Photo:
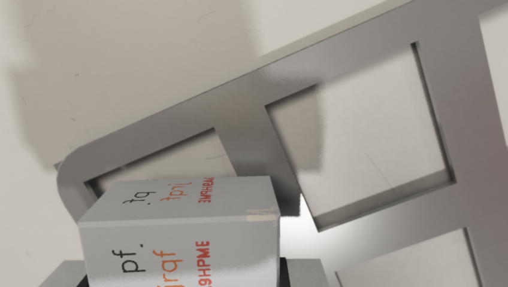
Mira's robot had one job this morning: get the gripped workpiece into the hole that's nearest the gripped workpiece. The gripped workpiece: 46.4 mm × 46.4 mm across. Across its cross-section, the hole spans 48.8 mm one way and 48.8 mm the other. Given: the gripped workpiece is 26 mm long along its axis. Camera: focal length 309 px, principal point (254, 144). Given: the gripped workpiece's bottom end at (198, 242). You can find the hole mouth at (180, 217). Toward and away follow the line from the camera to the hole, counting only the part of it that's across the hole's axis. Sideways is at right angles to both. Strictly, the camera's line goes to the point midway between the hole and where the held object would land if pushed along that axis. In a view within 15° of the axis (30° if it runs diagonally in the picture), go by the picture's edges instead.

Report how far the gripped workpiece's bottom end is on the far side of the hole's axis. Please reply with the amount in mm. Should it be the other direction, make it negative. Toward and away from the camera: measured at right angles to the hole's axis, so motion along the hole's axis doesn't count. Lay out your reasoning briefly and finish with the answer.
Leading end at (198, 242), hole at (180, 217)
Gap along the axis ≈ 6.9 mm
Pushed straight in, it lands at (202, 231)
Its miss has a component of 5.6 px away from the camera
Scale that way ≈ 2.53 px/mm
Offset = 5.6 / 2.53 = 2.2 mm
=> +2.2
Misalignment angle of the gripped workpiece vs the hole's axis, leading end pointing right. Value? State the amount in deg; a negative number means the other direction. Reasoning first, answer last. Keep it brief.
Leading end at (198, 242)
10 mm back along its center line: (195, 262)
If it were straight, that would be at (192, 261)
The difference has a component of 2.5 px right
At about 3.35 px/mm, that's 2.5 / 3.35 = 0.7 mm
Its back end leans asin(0.7 / 10) = 4° that way, so its leading end points left
=> -4
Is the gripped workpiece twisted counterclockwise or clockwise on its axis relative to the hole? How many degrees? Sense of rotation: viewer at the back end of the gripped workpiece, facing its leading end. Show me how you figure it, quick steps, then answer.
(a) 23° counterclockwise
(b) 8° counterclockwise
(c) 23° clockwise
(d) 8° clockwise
Across its leading end, its midline runs from (129, 245) to (266, 239)
Matched to the hole, that would run from (138, 267) to (260, 216)
So it's rolled about 23° clockwise
=> c
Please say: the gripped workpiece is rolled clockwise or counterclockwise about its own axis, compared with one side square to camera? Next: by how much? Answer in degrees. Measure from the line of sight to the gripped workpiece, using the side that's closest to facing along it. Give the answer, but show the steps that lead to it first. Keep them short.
Across its leading end, its midline runs from (129, 245) to (266, 239)
Square to the camera, that would run from (129, 232) to (264, 252)
So it's rolled about 13° counterclockwise
=> counterclockwise, 13°
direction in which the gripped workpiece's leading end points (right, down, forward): [-0.06, -0.28, 0.96]
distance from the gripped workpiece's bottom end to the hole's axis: 9.2 mm
